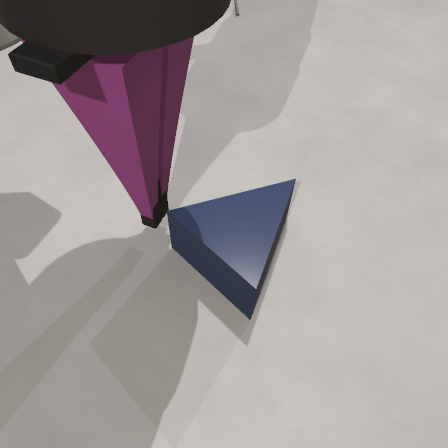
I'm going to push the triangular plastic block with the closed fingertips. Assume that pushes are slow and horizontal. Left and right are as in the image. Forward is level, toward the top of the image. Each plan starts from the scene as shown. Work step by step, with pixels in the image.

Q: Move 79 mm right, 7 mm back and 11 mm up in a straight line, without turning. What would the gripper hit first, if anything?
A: Path of the gripper's tip: (155, 216) to (303, 216)
Height above the table: 12 mm to 24 mm
After 9 mm, a finger hits the triangular plastic block at (168, 210).
Answer: The triangular plastic block

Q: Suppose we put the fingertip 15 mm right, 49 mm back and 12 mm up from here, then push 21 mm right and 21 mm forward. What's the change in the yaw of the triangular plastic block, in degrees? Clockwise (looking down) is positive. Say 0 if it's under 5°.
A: Center of mass: (238, 241)
Path: (174, 285) to (220, 248)
The line of the push goes through the center of mass.
That leaves almost no lever to turn it.
Answer: 0
